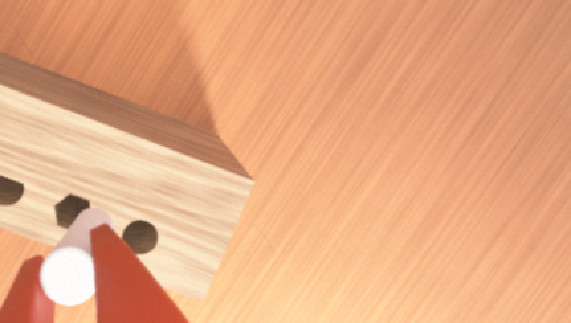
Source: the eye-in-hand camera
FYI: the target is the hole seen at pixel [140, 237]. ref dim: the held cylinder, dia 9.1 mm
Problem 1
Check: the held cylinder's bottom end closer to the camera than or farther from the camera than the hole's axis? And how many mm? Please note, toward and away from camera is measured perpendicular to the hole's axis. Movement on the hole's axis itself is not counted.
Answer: 13.8 mm closer

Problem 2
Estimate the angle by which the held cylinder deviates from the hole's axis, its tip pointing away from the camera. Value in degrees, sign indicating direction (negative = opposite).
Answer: 11

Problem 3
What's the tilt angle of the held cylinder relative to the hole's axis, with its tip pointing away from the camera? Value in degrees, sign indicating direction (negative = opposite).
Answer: 11

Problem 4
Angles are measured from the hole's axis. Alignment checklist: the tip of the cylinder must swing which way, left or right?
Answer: left

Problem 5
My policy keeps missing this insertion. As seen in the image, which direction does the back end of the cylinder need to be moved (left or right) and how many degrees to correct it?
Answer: Right, 2 degrees
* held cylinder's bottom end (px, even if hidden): (94, 226)
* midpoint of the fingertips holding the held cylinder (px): (72, 256)
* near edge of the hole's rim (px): (137, 220)
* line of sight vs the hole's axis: 17°
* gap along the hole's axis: 29.6 mm
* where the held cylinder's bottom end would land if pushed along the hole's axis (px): (91, 195)
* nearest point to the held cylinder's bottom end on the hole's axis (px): (148, 272)
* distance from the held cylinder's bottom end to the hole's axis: 17.7 mm
